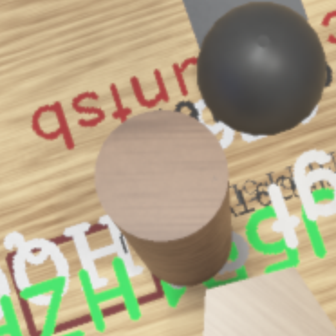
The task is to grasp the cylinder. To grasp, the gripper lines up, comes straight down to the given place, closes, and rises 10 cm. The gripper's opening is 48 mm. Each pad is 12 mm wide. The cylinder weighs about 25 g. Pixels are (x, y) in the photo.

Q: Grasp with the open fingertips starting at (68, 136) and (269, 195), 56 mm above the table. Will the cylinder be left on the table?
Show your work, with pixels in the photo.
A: Way in: clear.
The fingers overlap it by 10 mm from their tips.
Width at the pads: 28 mm
Once gripped, the pads press on it head-on.
Weight: about 25 g
Center of mass: (175, 213), 5 mm horizontally from the middle of where it's gripped
The pads can hold that.
Answer: No
